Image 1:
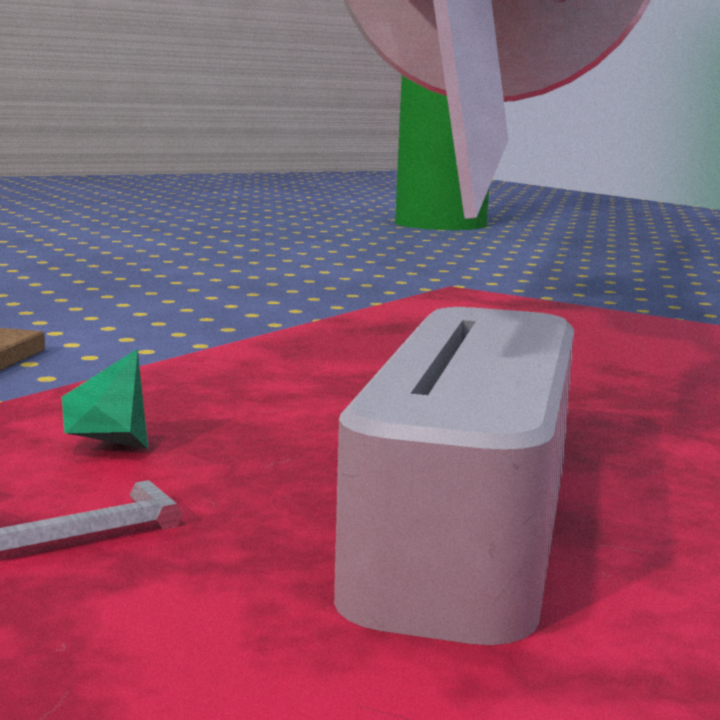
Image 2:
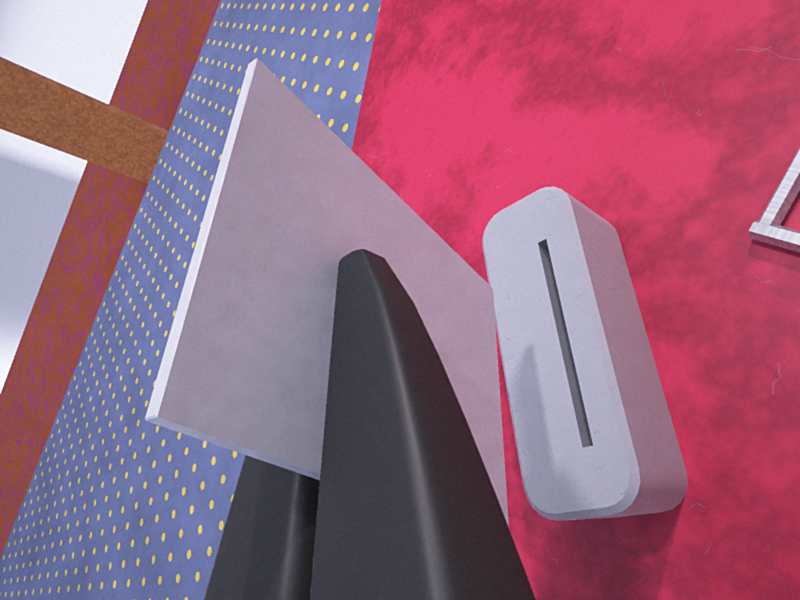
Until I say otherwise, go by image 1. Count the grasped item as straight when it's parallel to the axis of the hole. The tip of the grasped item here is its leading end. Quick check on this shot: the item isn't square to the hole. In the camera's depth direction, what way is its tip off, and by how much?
Away from the camera, 10°
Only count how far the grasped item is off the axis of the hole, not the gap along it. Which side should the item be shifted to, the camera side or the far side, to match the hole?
The camera side, 20.9 mm.
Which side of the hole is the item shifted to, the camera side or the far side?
The far side, 20.9 mm.
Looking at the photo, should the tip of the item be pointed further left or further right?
It should be pointed further left.
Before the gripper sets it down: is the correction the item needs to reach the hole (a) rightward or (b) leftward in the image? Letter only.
b
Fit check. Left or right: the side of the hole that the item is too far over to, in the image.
Right
